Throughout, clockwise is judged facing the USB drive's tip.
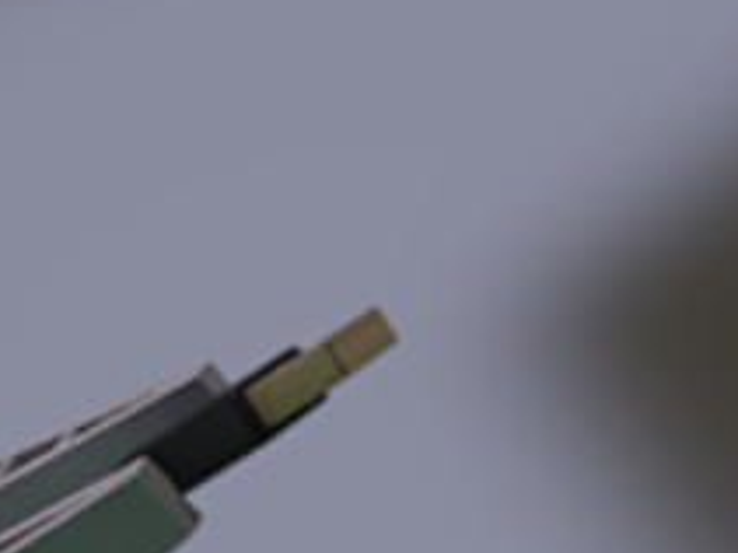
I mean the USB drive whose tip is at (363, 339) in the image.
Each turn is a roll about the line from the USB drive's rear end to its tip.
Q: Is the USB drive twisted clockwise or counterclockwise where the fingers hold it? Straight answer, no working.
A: Clockwise
